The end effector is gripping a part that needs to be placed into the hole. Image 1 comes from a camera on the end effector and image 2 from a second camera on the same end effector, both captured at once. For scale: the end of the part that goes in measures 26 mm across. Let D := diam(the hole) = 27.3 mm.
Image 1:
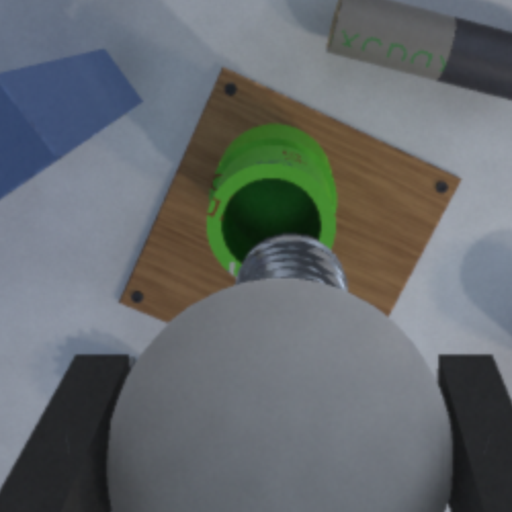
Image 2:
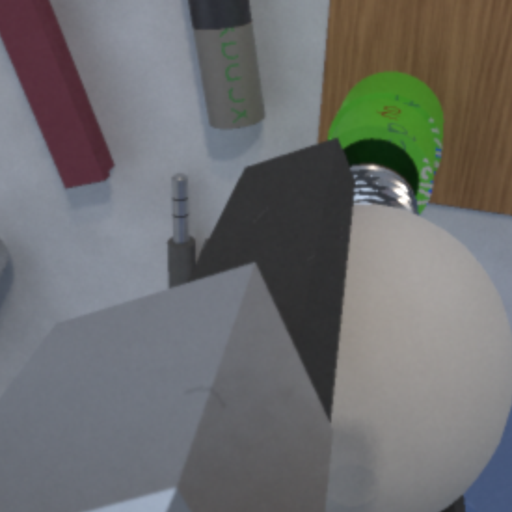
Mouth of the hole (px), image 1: [271, 226]
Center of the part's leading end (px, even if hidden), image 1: [292, 283]
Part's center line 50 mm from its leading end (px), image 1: [283, 417]
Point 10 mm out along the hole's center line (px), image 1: [270, 237]
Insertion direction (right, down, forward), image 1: [-0.04, -0.24, 0.97]
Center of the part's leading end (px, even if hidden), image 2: [367, 208]
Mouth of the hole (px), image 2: [374, 180]
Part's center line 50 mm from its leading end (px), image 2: [360, 330]
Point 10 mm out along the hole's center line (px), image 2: [370, 194]
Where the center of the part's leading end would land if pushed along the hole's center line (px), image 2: [381, 161]
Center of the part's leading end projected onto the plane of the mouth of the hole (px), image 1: [291, 240]

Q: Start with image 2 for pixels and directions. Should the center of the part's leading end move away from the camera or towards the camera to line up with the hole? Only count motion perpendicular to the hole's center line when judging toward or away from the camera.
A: Away

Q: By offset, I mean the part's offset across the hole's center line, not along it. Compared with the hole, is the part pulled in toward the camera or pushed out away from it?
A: Pulled in

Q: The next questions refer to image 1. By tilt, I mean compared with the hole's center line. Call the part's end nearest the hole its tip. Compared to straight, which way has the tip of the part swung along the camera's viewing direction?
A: Toward the camera

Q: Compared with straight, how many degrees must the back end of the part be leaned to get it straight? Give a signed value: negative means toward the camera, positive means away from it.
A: -5.6°

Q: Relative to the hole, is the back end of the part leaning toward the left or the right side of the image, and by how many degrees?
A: Toward the left side, 1.8 degrees

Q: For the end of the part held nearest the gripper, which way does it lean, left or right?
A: left
